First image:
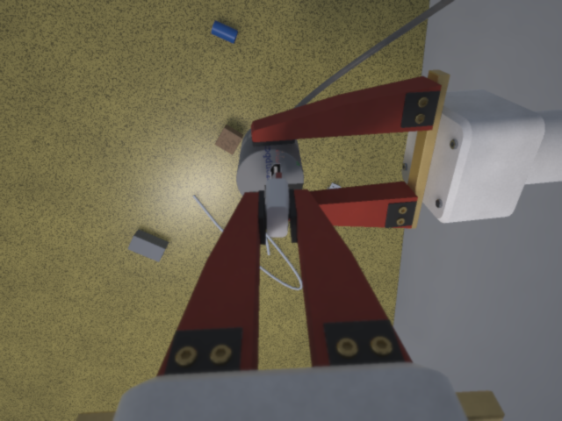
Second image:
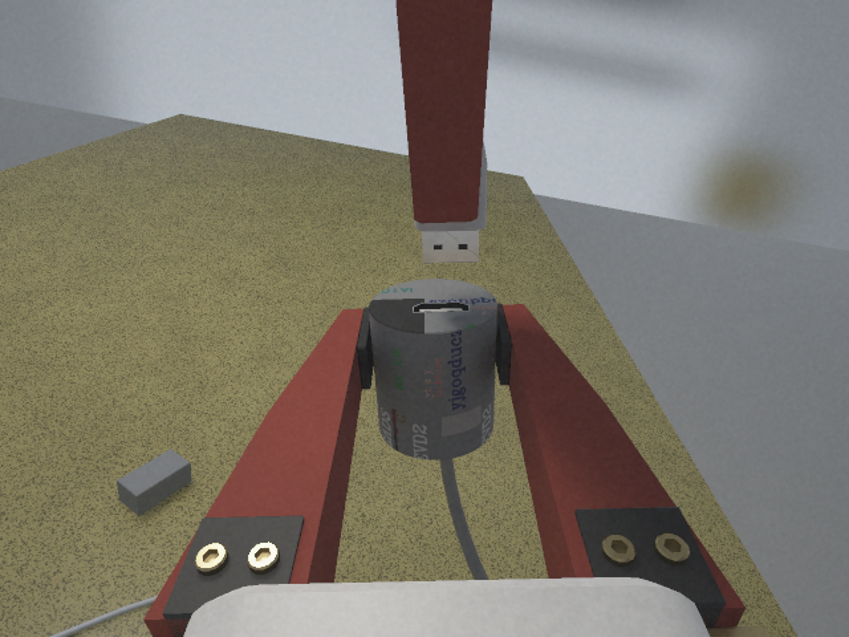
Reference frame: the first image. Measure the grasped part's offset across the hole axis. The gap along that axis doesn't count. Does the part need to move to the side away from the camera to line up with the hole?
Yes

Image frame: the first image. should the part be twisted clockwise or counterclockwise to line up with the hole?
counterclockwise

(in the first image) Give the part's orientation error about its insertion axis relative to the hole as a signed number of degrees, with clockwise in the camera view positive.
3°

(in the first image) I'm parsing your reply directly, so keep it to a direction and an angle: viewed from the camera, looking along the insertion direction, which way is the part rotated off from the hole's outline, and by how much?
clockwise 3°
